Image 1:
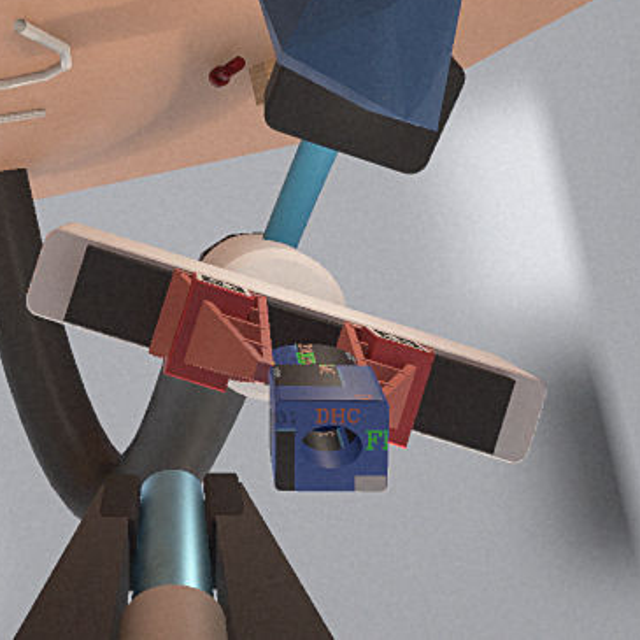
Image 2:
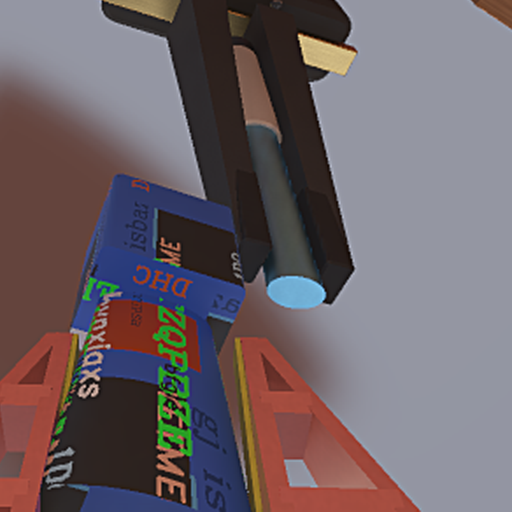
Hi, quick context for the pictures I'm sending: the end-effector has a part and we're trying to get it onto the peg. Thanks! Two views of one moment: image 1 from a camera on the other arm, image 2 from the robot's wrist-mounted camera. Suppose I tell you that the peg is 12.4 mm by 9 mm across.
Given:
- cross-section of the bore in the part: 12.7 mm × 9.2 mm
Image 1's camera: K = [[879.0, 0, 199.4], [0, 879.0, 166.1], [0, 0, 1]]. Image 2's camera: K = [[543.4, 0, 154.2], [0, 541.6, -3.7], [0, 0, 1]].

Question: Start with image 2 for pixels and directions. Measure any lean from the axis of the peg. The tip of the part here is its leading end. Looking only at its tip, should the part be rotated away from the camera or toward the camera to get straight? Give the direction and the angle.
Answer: Toward the camera, 8.8°

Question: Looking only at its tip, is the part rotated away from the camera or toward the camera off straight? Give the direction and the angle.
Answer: Away from the camera, 8.8°

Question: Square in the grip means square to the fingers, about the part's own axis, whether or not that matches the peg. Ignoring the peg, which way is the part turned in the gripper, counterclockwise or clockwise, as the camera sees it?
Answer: It's turned clockwise in the gripper.

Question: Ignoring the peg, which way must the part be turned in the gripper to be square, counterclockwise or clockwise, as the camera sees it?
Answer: It must be turned counterclockwise in the gripper.

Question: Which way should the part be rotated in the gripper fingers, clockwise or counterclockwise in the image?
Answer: Counterclockwise

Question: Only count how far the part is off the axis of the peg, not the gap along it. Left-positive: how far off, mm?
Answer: 25.6 mm

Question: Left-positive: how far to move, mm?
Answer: -25.6 mm

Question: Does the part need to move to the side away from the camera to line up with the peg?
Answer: Yes

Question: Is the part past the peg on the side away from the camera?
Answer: No
